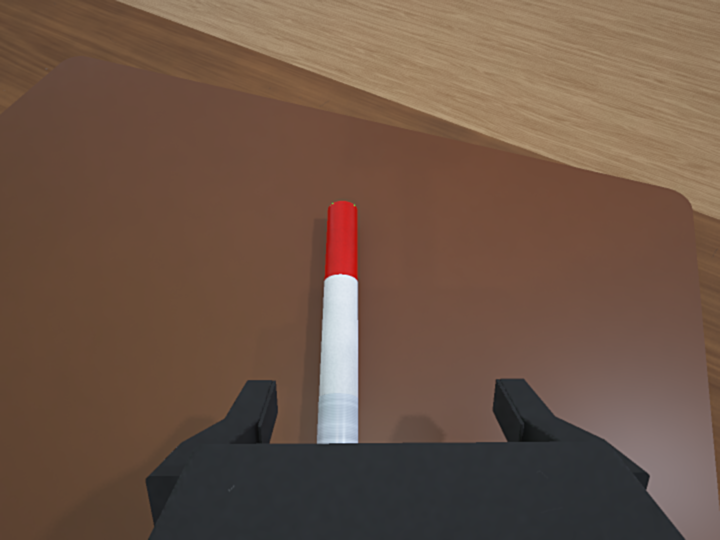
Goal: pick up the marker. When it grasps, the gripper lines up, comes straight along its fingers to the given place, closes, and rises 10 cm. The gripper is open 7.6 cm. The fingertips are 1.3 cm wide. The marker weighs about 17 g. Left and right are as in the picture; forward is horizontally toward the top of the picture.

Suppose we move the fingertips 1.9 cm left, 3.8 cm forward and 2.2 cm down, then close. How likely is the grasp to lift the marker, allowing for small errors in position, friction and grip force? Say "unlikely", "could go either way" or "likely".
could go either way

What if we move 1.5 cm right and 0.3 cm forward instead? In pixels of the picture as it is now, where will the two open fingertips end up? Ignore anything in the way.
(319, 387) and (533, 386)

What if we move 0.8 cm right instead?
(300, 396) and (517, 394)

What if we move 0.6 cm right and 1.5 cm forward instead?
(297, 354) and (503, 353)
